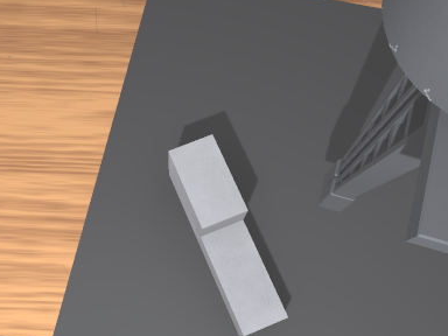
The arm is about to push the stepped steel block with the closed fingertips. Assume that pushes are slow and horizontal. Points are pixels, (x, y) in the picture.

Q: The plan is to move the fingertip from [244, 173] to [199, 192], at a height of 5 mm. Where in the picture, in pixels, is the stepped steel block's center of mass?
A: [218, 223]

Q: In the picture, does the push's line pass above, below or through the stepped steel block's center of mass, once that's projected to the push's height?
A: Above it

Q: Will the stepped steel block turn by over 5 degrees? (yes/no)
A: yes
